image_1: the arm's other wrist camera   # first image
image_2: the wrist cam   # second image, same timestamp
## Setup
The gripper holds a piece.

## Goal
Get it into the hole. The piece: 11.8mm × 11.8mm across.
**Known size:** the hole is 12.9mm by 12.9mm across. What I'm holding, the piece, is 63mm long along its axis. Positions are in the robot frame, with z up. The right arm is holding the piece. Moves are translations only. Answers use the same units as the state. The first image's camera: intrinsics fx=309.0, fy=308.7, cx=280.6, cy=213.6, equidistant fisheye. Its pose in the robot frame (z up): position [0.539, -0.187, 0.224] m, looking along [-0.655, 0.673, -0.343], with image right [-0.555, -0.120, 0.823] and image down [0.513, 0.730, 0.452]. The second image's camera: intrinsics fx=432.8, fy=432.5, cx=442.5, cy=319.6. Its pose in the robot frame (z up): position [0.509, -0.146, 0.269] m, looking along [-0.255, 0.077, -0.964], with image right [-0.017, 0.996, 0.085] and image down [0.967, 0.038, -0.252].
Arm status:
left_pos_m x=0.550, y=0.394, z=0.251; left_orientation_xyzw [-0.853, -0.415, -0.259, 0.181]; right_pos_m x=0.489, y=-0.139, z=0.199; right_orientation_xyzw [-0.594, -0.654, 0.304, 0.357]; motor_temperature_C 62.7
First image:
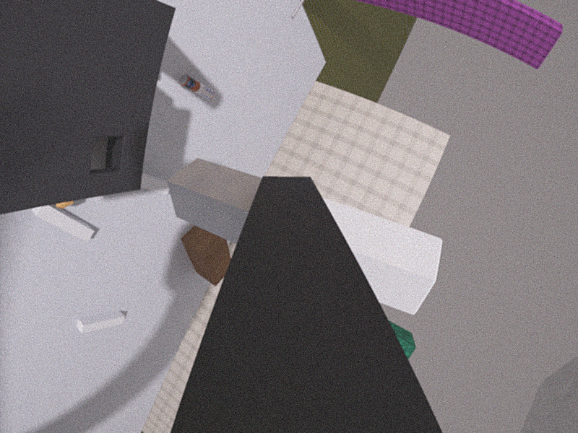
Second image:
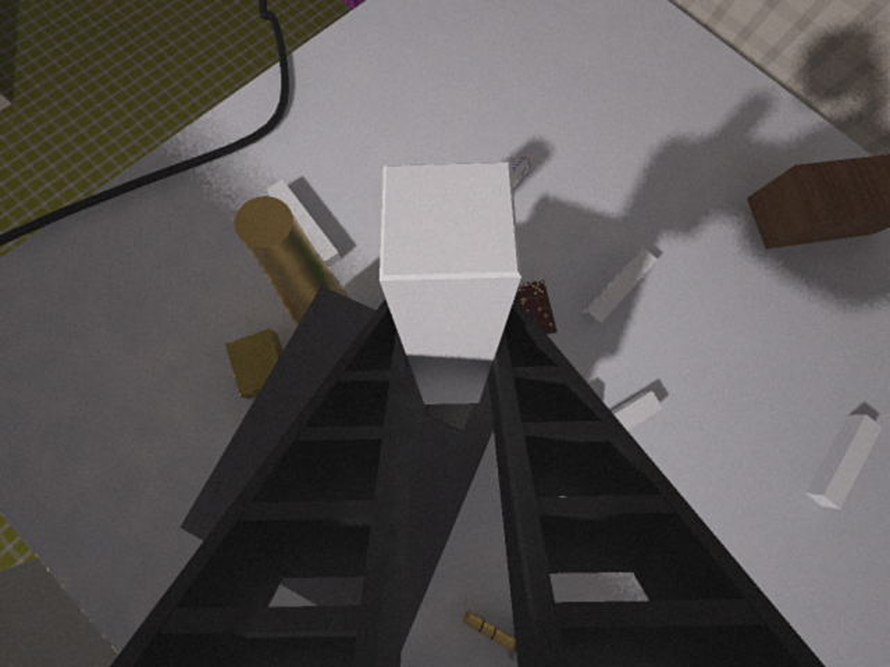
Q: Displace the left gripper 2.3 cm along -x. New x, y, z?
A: x=0.527, y=0.394, z=0.251
